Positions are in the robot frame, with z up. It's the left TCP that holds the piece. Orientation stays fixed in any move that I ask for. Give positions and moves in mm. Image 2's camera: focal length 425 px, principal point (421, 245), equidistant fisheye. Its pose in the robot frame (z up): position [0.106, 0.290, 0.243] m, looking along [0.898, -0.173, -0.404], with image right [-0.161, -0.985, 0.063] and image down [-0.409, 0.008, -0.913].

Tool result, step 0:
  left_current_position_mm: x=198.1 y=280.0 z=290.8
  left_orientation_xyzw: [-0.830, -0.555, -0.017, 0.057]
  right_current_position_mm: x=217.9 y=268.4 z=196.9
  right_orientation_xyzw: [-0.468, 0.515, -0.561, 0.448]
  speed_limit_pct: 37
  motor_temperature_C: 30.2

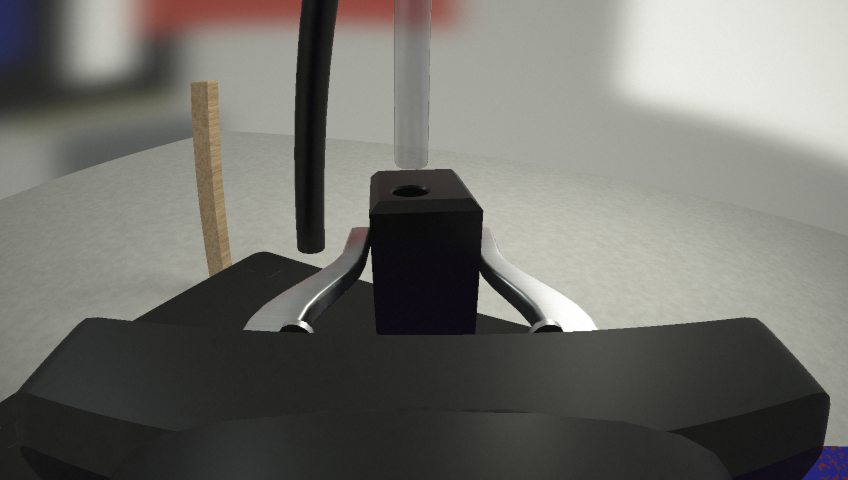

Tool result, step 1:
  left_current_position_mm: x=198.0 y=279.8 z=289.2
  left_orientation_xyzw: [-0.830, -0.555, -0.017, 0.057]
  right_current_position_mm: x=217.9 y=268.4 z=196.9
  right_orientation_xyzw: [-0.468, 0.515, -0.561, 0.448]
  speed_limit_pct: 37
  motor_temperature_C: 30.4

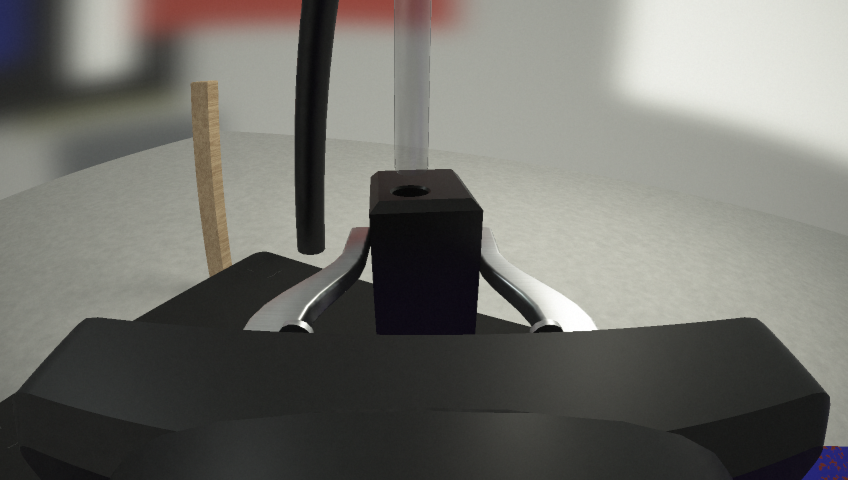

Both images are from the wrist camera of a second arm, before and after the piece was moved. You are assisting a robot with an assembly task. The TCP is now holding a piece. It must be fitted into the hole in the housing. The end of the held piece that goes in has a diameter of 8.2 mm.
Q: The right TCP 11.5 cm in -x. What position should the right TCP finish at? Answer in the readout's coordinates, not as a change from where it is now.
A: x=102.9 y=268.4 z=196.9

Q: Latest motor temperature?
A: 30.4 C
